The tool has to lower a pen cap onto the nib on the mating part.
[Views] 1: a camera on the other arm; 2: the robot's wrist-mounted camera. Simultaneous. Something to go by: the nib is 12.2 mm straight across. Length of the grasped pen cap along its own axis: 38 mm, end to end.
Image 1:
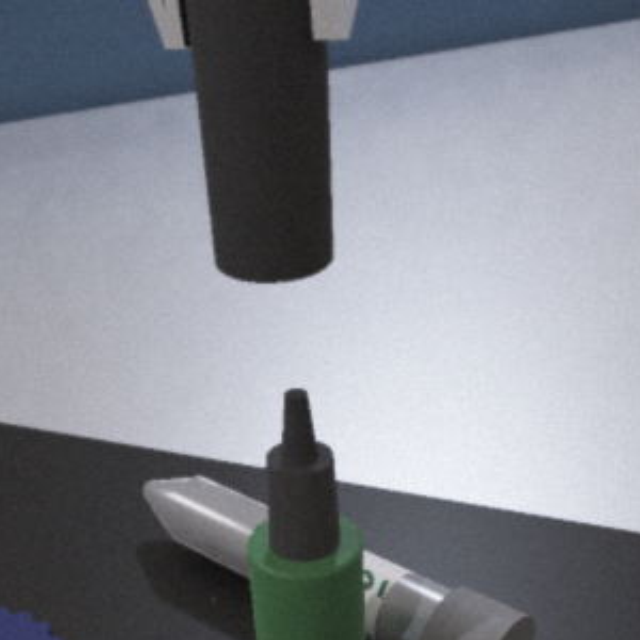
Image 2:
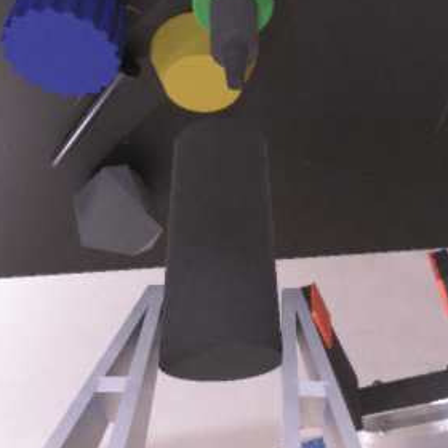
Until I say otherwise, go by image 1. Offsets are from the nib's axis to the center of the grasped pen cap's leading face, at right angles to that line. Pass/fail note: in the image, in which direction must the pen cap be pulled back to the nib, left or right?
Right
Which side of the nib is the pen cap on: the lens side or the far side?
the far side
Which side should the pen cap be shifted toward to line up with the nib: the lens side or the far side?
the lens side
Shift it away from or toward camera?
Toward
